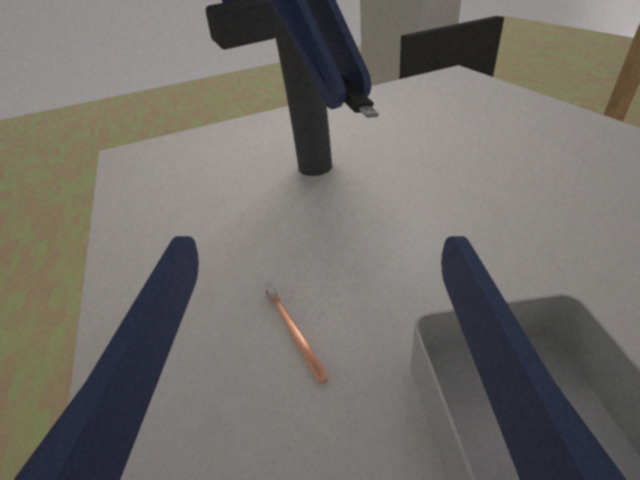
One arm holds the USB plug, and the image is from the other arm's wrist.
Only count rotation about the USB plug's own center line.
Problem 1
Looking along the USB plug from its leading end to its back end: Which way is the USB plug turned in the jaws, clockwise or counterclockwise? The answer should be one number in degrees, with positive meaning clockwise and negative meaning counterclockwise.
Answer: 16.0
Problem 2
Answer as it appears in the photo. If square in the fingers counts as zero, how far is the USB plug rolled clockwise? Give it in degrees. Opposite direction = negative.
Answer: 16.0
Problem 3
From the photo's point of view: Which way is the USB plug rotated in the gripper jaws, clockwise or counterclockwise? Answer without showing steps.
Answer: clockwise
